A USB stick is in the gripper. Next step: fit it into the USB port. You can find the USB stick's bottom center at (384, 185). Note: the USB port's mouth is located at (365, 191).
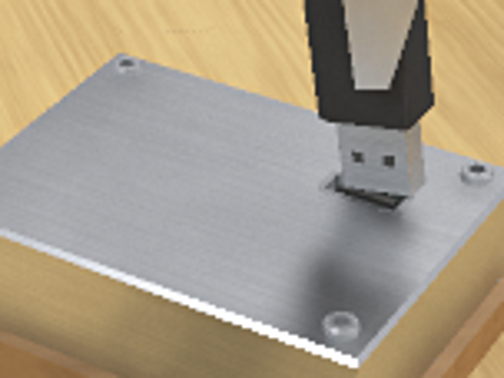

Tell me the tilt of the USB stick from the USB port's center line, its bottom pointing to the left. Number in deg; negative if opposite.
-10.8
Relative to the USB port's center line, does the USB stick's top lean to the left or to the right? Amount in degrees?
10.8° left
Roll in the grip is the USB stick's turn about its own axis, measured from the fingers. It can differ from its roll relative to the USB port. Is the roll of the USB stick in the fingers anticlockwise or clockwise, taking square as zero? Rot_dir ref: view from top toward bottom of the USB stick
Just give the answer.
clockwise
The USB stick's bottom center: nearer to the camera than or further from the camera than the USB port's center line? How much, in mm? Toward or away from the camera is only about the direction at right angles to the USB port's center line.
2 mm nearer
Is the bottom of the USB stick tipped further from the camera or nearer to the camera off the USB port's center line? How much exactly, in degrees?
5.2° nearer
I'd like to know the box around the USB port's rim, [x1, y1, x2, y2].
[323, 173, 408, 210]
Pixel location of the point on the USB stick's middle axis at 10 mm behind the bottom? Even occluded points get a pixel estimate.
(377, 126)
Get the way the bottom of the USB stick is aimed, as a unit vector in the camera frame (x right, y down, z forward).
[0.21, 0.79, 0.57]
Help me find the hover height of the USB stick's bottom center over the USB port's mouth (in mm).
2
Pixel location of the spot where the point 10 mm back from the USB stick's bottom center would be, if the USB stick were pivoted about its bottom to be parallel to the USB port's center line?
(390, 129)
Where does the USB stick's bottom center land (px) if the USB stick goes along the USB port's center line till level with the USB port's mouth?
(383, 199)
